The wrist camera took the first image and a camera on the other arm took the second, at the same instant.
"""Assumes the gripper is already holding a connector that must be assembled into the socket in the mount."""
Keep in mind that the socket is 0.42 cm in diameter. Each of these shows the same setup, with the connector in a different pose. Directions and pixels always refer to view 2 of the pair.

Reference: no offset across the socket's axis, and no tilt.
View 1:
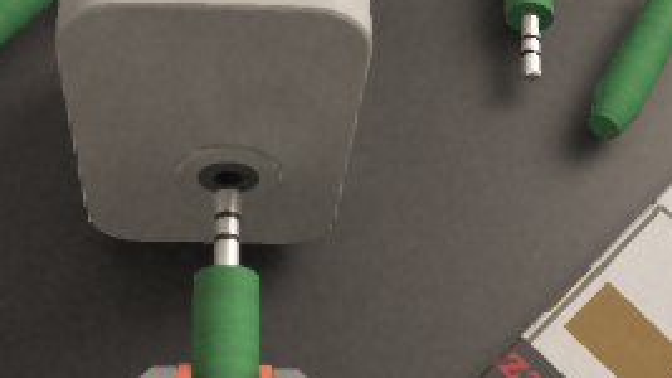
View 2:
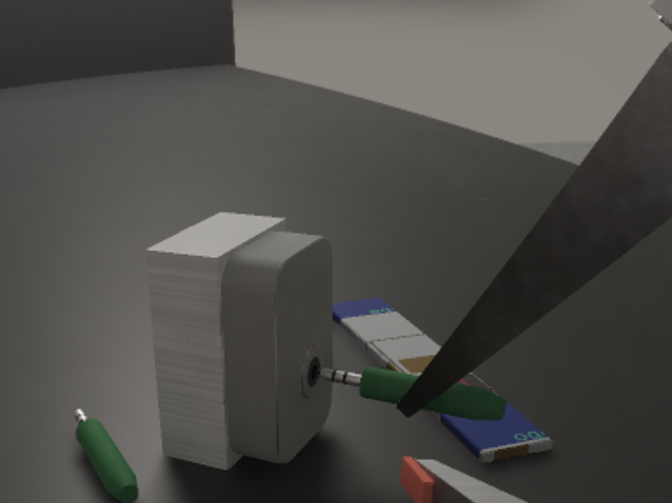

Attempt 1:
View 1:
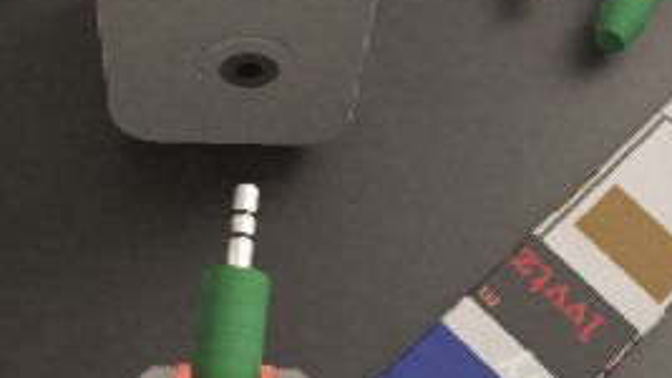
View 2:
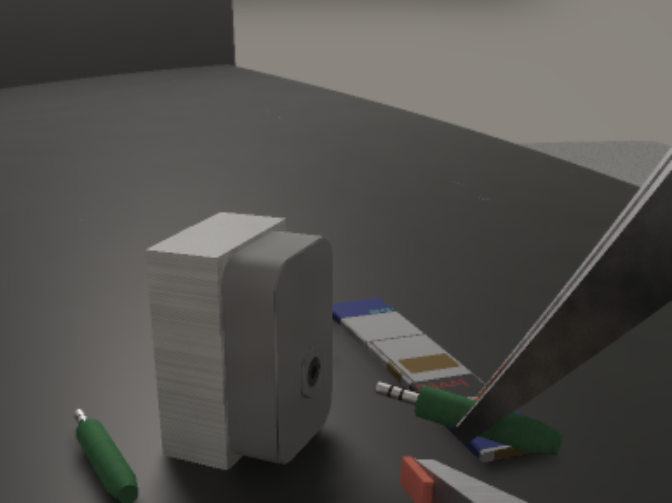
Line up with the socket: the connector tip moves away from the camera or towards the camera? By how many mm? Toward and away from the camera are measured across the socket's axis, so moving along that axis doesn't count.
0 mm
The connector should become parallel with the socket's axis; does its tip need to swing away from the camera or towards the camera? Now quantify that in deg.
3 deg towards
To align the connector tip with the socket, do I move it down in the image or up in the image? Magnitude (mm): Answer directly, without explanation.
1 mm up
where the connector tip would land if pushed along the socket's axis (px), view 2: (313, 375)

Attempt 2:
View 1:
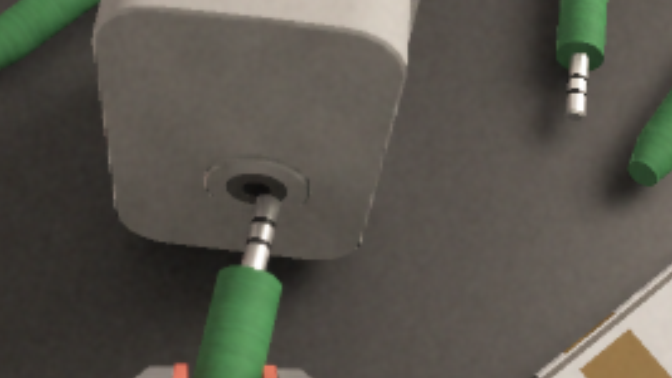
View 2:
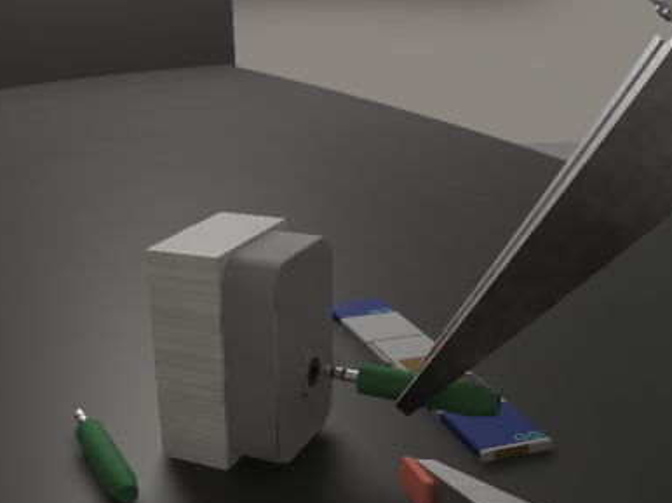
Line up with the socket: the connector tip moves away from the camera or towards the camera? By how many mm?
2 mm towards
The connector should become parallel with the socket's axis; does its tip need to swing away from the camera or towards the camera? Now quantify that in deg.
6 deg towards
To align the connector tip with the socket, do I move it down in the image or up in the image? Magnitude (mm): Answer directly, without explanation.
1 mm down
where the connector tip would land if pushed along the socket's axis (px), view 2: (316, 369)

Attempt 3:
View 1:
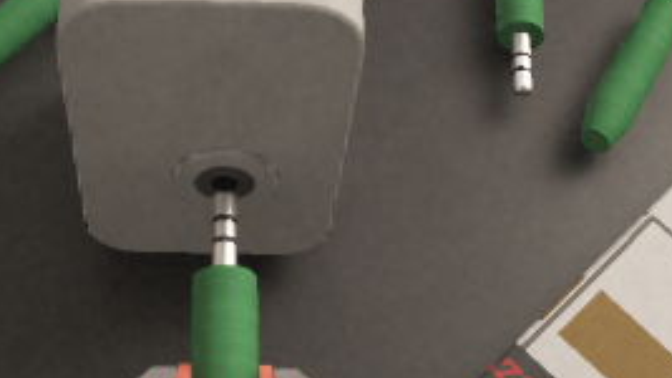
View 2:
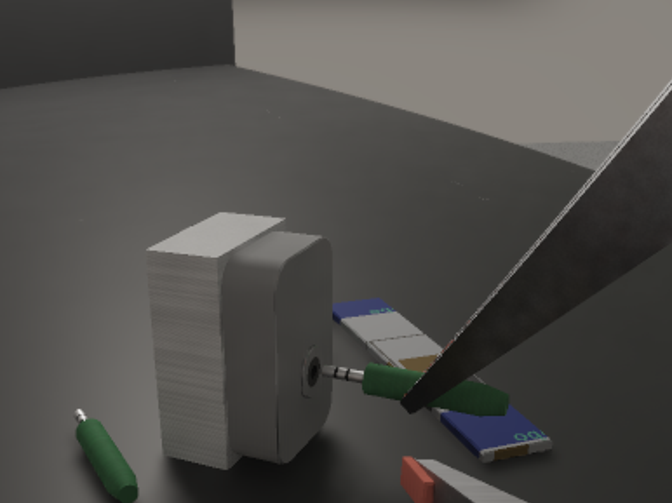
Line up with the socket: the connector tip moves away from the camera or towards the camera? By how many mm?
0 mm
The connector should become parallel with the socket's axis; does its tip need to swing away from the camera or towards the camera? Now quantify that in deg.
1 deg away
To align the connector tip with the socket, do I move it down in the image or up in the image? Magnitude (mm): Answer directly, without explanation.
1 mm down
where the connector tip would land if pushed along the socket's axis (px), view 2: (313, 368)

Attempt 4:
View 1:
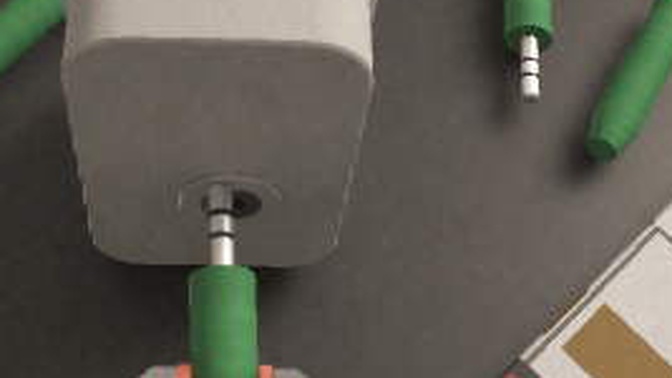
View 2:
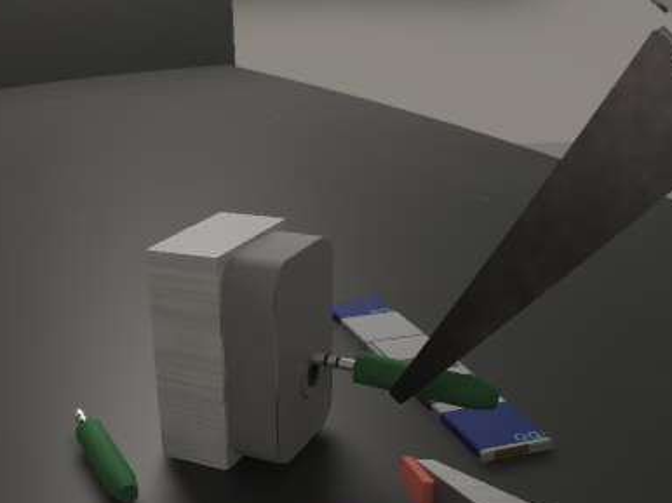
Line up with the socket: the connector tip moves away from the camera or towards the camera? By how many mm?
4 mm away
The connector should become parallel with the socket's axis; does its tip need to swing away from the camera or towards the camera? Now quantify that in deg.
3 deg away
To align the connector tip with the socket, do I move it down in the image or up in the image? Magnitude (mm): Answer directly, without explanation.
4 mm down
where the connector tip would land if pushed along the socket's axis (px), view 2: (311, 356)

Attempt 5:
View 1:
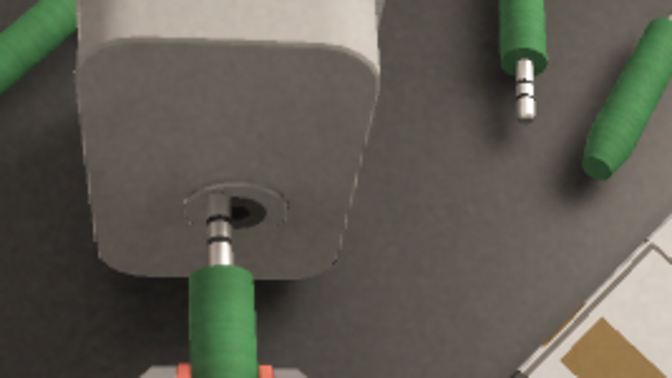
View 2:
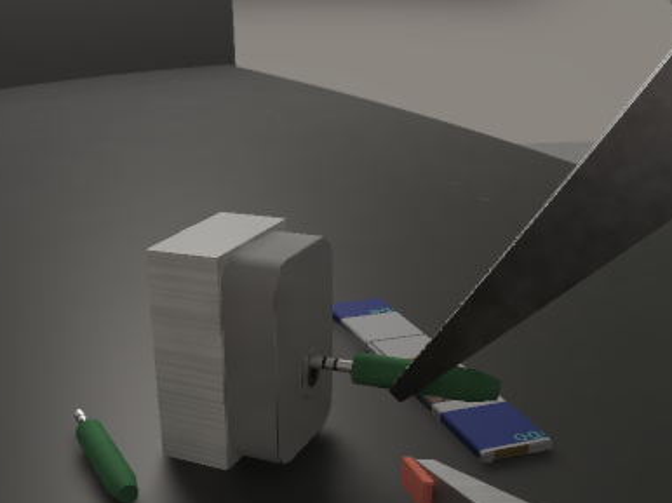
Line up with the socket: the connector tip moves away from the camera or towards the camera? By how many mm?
5 mm away
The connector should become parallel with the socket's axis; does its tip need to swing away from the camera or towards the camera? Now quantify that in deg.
2 deg away
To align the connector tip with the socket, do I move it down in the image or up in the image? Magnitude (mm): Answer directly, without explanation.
3 mm down
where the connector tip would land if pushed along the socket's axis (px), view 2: (309, 360)
